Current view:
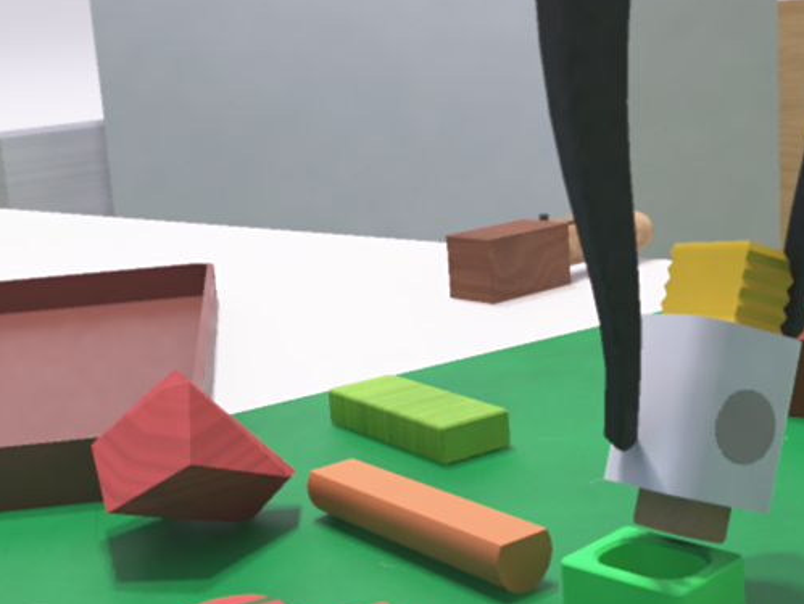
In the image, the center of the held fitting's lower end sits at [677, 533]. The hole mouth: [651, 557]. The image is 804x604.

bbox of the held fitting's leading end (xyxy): [634, 523, 721, 544]
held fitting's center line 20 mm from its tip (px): [702, 407]
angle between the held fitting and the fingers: 54.7°
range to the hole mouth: 21.6 cm
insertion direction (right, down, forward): [0.07, 0.97, 0.22]
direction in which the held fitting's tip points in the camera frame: [-0.20, 0.98, -0.05]
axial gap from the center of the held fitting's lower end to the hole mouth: 2.5 mm
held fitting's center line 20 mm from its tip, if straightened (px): [674, 410]
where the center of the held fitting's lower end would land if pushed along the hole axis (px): [678, 548]
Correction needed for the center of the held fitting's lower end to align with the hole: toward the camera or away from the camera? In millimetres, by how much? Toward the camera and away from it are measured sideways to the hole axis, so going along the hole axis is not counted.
toward, 3.6 mm
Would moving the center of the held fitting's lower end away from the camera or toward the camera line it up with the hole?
toward
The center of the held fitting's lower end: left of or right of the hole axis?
right
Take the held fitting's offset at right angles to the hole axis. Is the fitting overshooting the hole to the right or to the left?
right
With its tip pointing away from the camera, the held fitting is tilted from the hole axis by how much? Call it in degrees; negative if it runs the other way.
-18.7
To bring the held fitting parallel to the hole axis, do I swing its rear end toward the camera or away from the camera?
toward
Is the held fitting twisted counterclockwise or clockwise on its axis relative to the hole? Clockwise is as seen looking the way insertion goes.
clockwise
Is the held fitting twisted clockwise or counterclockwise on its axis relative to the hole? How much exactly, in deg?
clockwise, 20.1°
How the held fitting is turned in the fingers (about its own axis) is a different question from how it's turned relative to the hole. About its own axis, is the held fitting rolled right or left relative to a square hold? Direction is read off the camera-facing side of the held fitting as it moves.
right
